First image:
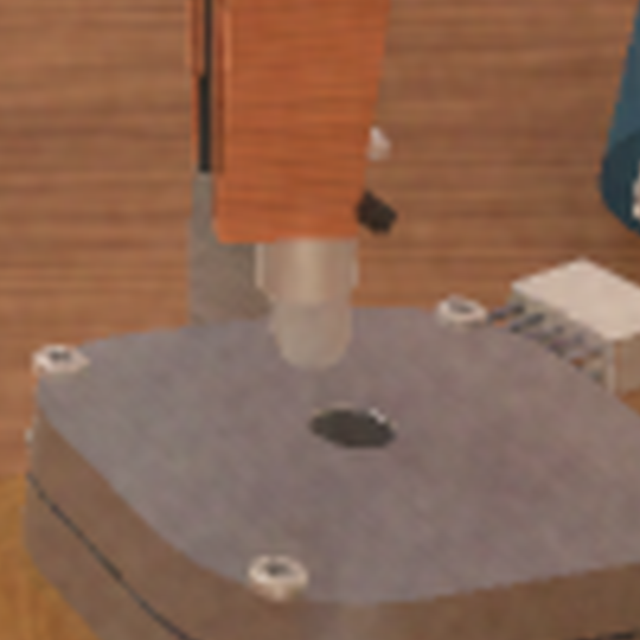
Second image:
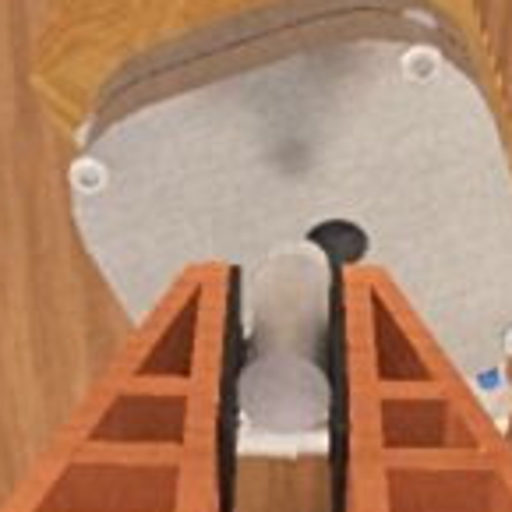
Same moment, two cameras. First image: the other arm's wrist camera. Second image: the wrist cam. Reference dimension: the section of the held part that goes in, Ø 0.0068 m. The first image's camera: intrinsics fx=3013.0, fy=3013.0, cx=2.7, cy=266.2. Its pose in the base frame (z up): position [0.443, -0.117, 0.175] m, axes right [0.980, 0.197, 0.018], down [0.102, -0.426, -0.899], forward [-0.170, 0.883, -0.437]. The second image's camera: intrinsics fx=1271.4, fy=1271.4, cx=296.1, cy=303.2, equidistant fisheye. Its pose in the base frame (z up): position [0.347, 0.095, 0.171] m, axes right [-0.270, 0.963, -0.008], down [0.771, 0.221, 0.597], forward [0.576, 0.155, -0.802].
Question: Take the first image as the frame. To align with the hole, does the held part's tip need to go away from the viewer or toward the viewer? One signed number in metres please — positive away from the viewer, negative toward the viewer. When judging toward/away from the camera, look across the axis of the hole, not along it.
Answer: 0.0060
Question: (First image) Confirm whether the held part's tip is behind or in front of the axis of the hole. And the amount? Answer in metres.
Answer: In front, 0.0060 m
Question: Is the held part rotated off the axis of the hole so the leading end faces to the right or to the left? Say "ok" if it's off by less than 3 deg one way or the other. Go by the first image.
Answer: Right
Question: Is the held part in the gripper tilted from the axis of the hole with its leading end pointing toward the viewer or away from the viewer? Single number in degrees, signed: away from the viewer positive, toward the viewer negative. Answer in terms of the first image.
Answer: 7
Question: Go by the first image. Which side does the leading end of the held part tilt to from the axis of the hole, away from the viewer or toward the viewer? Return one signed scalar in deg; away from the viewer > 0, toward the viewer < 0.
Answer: 7
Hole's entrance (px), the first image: x=352, y=427
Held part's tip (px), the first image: x=314, y=353
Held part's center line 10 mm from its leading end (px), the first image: x=305, y=254
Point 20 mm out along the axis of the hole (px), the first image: x=384, y=224
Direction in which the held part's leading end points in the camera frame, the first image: [0.13, 0.87, 0.48]
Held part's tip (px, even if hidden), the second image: x=298, y=259
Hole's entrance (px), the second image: x=336, y=246
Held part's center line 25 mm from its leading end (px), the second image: x=285, y=374
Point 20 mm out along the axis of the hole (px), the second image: x=344, y=359
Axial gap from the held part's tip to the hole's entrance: 0.0094 m
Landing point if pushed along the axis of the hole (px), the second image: x=296, y=209
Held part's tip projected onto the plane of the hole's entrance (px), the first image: x=300, y=449
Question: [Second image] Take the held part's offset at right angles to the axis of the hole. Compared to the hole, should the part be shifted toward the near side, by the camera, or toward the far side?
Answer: Toward the far side, 5.9 mm.
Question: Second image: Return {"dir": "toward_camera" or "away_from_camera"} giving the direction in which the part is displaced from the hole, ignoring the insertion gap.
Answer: {"dir": "toward_camera"}
